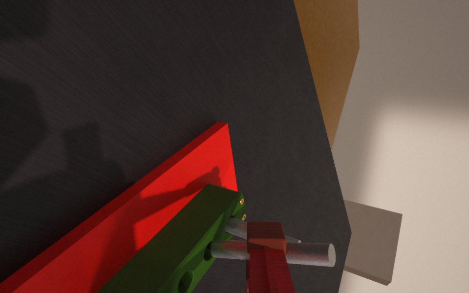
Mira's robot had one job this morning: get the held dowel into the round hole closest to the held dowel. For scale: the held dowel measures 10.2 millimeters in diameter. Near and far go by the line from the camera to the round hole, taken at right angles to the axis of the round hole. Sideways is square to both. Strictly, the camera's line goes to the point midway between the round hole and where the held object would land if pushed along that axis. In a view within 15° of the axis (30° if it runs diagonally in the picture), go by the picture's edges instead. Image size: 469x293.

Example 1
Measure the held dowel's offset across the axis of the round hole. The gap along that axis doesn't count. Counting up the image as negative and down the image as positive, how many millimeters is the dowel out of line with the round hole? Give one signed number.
-2 mm
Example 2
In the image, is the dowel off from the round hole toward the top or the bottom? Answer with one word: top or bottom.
top
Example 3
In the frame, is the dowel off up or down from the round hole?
up
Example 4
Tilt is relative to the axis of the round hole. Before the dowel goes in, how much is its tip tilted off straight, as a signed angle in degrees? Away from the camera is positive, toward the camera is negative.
+14°
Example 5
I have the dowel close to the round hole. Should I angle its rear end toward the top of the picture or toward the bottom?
Bottom
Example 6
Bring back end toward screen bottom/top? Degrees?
Toward screen bottom, 14°
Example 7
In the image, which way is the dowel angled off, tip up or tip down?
Tip down
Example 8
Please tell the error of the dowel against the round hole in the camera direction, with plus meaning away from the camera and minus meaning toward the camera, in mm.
+2 mm
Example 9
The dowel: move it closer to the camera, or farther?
Closer
